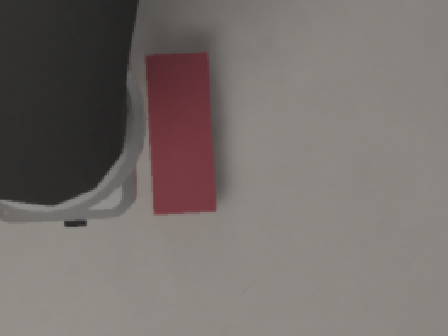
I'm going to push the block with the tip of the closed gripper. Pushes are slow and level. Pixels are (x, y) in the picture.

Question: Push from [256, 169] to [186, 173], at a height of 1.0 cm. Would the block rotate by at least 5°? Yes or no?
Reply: Yes
